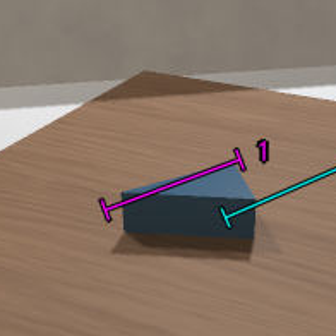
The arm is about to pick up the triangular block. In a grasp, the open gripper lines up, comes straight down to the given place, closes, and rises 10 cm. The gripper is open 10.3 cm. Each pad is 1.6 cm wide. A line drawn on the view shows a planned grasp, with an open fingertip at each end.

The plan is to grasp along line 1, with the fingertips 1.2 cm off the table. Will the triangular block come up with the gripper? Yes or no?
No
